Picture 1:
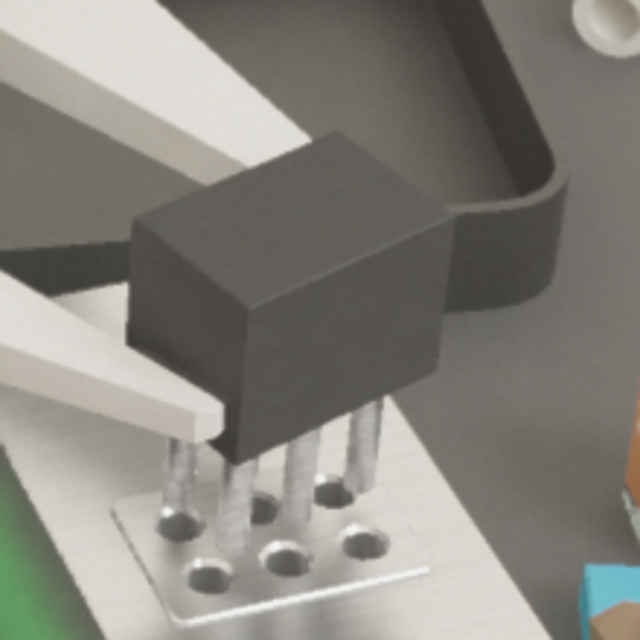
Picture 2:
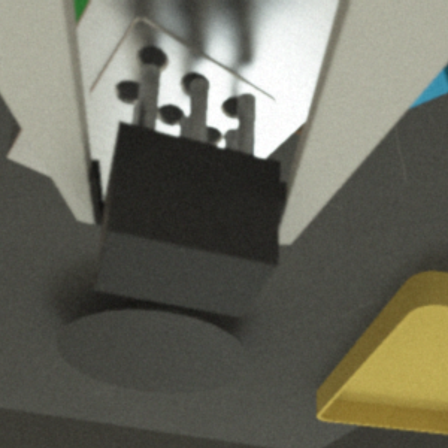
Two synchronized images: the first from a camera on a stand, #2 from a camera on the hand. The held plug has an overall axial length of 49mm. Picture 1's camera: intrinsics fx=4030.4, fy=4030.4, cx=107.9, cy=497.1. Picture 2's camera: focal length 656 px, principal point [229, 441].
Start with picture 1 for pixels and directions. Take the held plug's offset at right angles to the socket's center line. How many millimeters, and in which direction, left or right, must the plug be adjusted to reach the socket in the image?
0.8 mm, right
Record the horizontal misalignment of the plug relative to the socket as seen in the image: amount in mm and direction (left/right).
0.8 mm left
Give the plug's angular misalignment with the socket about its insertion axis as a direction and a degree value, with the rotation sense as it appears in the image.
anticlockwise 18 deg
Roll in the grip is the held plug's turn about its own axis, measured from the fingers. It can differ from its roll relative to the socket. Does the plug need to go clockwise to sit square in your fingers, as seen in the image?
No
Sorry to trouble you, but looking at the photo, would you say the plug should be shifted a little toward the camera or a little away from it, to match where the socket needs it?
toward
